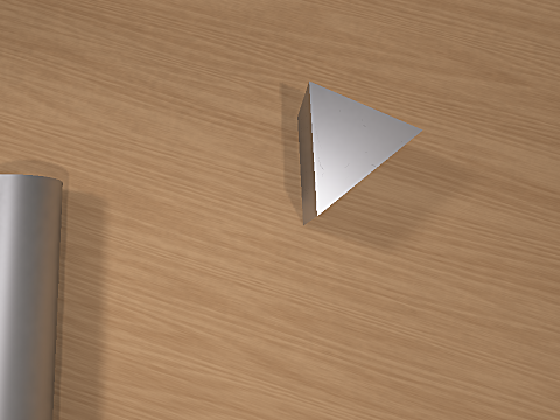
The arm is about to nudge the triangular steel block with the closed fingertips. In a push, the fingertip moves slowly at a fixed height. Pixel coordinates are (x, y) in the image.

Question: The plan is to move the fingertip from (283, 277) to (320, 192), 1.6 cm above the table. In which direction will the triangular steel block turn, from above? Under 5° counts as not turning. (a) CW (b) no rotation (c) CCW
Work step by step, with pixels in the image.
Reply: In the image, it goes mostly up.
The center of mass is at (338, 154). Projected to the push's height, it's at (335, 157).
The push's line passes through the center of mass.
Pushing up, through the center of mass, slides it with almost no turn.
Answer: b
